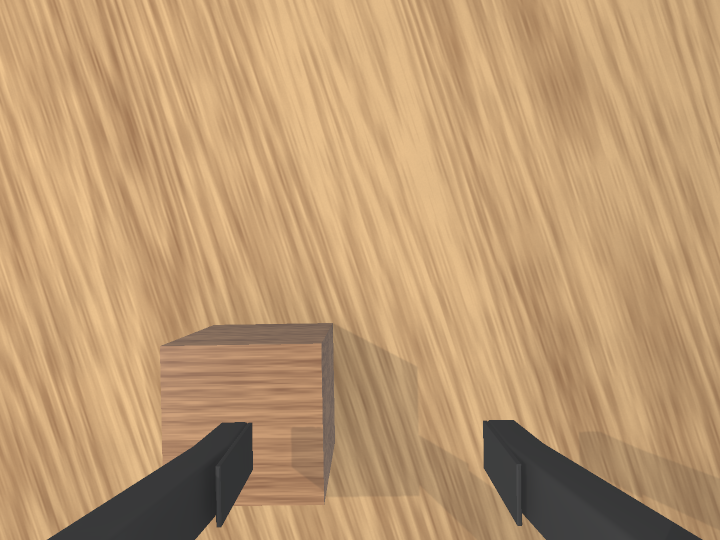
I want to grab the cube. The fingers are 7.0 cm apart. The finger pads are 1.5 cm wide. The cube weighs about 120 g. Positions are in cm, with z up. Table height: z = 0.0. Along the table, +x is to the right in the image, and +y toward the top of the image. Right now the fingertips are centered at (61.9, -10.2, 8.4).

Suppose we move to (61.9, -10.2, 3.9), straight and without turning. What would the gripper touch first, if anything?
The cube

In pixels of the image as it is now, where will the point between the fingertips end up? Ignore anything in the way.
(367, 401)

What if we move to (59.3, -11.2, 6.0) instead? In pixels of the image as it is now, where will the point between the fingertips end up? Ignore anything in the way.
(293, 447)

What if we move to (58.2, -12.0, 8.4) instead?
(247, 505)
